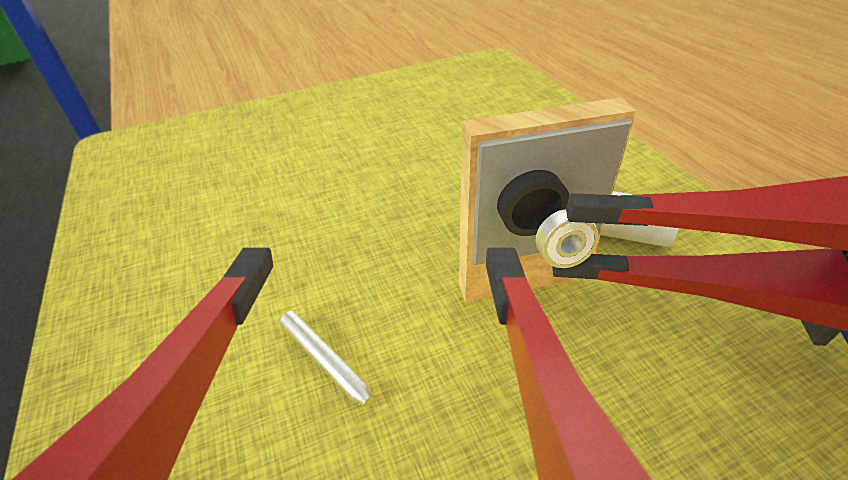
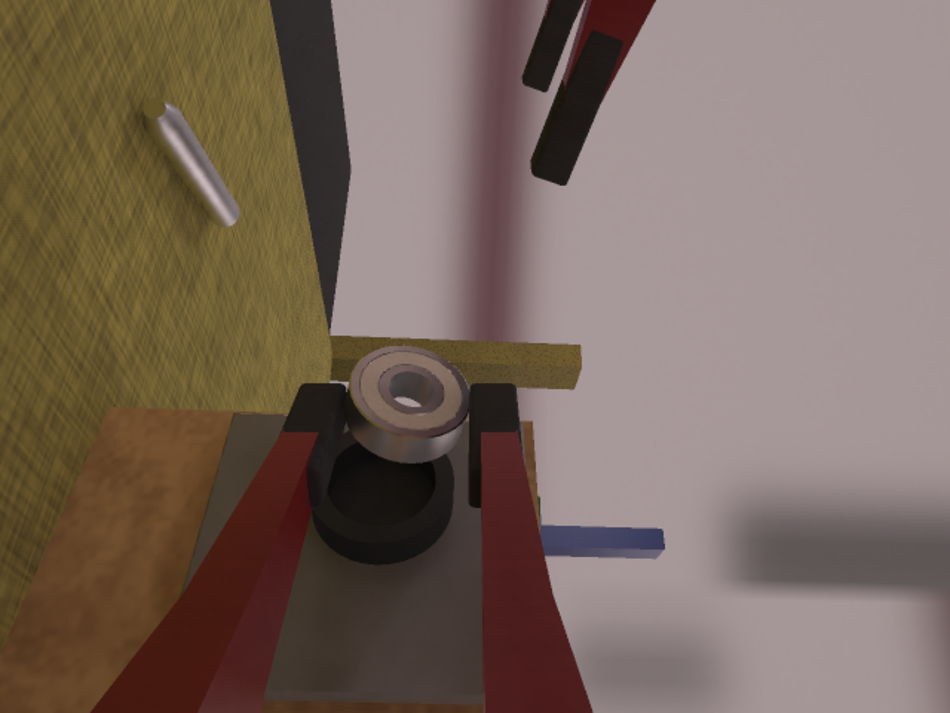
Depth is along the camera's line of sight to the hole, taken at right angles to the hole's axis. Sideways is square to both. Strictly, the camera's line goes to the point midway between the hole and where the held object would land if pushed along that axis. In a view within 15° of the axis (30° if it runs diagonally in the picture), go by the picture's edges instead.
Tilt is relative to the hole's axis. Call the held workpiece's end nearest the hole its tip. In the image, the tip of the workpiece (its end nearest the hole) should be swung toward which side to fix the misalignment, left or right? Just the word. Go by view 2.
right
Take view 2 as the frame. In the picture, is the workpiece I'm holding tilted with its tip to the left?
Yes
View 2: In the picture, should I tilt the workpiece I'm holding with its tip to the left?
No
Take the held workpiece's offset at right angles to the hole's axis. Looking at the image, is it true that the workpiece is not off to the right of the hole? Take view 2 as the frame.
No
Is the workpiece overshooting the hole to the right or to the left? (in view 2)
right
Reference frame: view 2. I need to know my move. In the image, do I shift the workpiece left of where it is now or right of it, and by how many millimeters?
Left of it, 5.3 mm
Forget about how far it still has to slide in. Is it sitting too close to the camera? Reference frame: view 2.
Yes
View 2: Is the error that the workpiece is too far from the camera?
No
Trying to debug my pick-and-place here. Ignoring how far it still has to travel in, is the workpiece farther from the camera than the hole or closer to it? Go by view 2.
Closer
